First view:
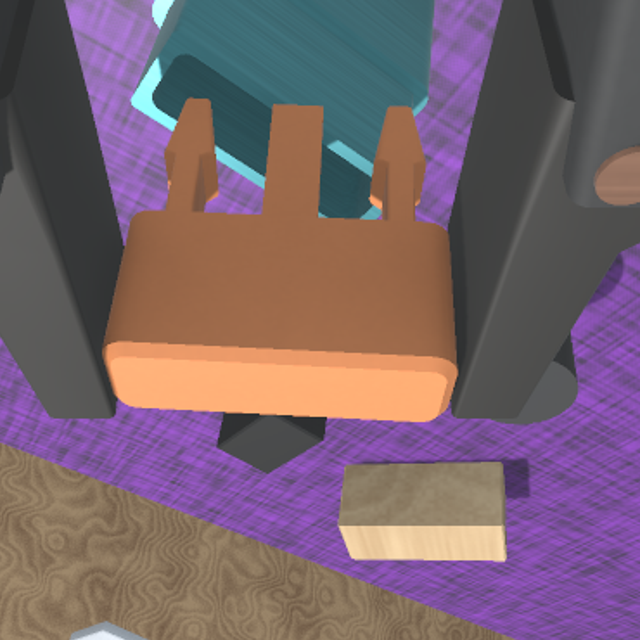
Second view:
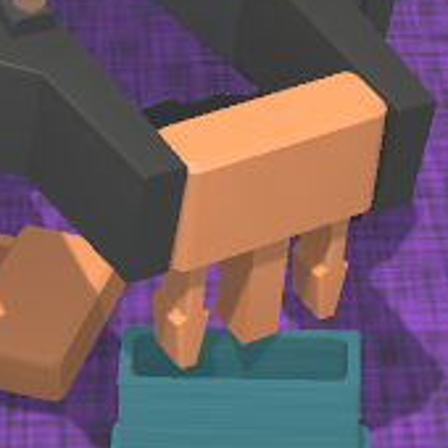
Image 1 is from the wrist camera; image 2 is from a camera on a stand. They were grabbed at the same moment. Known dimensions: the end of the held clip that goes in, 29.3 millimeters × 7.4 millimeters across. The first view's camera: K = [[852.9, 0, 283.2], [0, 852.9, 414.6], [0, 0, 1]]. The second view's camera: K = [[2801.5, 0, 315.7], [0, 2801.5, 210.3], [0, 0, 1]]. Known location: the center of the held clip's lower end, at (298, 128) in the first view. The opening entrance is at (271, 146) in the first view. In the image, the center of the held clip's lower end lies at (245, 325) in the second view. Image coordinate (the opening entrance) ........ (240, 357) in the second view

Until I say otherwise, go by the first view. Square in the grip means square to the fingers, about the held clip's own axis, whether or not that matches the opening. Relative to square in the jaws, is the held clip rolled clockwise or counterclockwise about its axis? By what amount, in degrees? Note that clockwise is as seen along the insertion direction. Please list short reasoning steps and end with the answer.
Across its leading end, its midline runs from (188, 124) to (408, 133)
Square in the fingers, that would run from (188, 124) to (408, 133)
So it's rolled about 0°
=> 0 deg
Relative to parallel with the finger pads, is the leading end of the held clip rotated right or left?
Right
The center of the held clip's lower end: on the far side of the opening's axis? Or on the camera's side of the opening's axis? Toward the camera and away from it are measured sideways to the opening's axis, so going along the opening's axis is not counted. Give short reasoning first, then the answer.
The first view: leading end at (298, 128), opening at (271, 146)
The second view: leading end at (245, 325), opening at (240, 357)
Let g be the gap along the axis, d the offset away from the first view's camera, and s the offset to the right in the first view
s ≈ 2.7 mm
In the first view it looks -2.8 mm out along the axis: 0.61 g + 0.79 d - 0.02 s = -2.8
In the second view it looks 4.6 mm out along the axis: 0.74 g - 0.63 d + 0.25 s = 4.6
Solving: g = 1.4 mm, d = -4.6 mm
=> Camera's side
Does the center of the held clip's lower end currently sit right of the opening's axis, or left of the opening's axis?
Right
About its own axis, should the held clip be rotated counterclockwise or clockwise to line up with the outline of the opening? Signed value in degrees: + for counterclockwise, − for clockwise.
-34
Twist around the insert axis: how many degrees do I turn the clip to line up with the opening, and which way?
34°, clockwise
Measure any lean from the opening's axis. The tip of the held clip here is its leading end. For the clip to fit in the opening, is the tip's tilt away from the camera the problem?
No
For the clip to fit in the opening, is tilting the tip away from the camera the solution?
Yes
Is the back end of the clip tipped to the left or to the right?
right
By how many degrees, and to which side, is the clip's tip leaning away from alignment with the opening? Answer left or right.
5 degrees, left
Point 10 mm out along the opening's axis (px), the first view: (259, 199)
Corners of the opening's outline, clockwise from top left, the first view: (181, 47), (390, 189), (347, 230), (146, 101)
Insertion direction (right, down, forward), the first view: [0.14, -0.80, 0.58]
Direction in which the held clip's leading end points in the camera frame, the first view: [0.06, -0.84, 0.54]
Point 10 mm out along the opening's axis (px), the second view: (240, 304)
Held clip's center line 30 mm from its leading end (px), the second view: (266, 162)
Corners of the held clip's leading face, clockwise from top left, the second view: (153, 337), (308, 283), (336, 313), (180, 369)
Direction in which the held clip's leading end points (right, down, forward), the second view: [-0.11, 0.77, 0.63]
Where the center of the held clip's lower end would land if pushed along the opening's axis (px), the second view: (245, 332)
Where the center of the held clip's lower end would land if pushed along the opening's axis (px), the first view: (299, 121)
